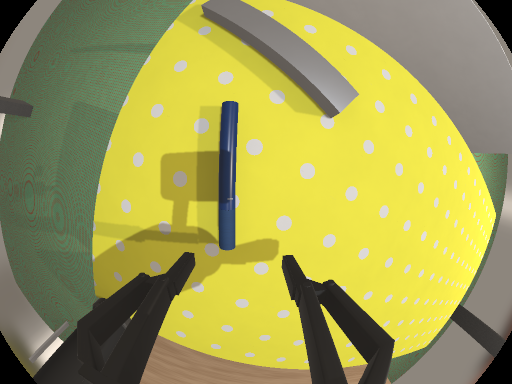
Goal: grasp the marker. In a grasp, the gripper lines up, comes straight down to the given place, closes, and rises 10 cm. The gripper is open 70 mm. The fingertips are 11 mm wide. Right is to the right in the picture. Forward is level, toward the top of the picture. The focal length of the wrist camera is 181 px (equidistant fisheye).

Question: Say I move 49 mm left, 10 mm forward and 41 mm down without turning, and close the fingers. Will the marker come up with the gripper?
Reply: No.

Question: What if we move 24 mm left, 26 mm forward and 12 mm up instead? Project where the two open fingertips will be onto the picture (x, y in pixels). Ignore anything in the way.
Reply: (157, 232) and (251, 237)

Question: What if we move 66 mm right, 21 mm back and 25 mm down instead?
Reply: (272, 266) and (338, 262)
